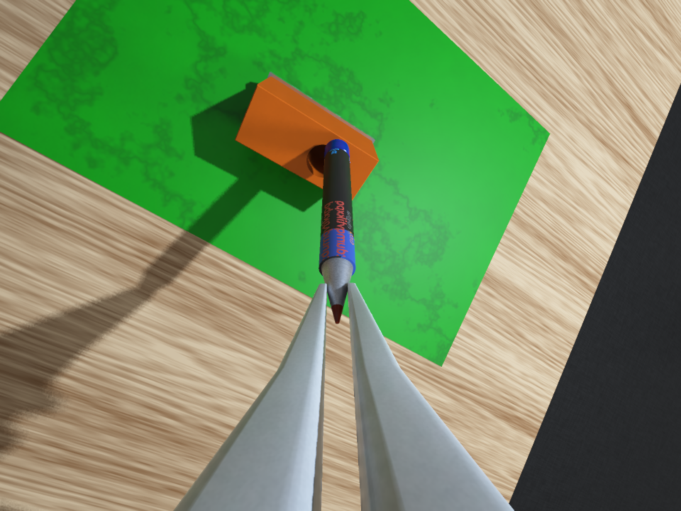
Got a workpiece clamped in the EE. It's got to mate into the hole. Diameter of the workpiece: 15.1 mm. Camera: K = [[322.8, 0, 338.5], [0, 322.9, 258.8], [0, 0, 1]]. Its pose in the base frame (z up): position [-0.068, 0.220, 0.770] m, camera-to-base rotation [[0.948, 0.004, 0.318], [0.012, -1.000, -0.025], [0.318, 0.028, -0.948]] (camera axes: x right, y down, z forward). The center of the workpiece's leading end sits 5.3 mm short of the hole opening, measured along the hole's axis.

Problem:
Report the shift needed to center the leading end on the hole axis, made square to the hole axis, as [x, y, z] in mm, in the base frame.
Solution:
[-6.9, -7.6, -7.3]
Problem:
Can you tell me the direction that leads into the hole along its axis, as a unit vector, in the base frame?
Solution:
[0.25, 0.54, -0.80]
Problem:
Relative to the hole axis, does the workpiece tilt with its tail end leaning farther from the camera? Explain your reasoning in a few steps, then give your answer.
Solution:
Leading end at [337, 150]
50 mm back along its center line: [337, 197]
If it were straight, that would be at [337, 179]
The difference has a component of 19.3 px farther from the camera
At about 1.89 px/mm, that's 19.3 / 1.89 = 10.2 mm
Its tail end leans asin(10.2 / 50) = 12° that way, so its leading end points closer to the camera
Answer: Yes
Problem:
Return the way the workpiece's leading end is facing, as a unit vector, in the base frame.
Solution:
[0.21, 0.70, -0.68]
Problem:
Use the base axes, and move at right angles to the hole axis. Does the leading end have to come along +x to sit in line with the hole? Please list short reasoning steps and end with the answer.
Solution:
Move right ≈ -8.4 mm, along [0.96, -0.03, 0.28]
Move farther from the camera ≈ 9.3 mm, along [0.13, -0.84, -0.53]
x: -8.4 × 0.96 + 9.3 × 0.13 = -6.9 mm
Answer: No
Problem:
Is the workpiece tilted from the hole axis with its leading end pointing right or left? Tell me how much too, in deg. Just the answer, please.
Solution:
0°
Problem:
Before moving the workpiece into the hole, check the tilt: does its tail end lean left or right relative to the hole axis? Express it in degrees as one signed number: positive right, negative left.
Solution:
0
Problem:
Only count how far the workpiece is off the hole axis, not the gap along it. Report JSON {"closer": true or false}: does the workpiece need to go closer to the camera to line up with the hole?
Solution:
{"closer": false}
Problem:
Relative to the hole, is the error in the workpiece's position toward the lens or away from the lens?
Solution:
Toward the lens
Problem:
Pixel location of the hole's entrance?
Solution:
[323, 161]
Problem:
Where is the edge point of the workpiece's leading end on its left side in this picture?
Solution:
[326, 149]
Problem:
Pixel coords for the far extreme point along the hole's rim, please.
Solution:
[322, 177]
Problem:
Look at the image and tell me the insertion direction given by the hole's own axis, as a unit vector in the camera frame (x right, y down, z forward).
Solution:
[-0.01, -0.57, 0.82]
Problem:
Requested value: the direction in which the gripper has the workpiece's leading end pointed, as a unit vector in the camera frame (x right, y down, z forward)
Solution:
[0.00, -0.72, 0.69]
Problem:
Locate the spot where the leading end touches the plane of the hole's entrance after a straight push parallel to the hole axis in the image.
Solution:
[337, 147]
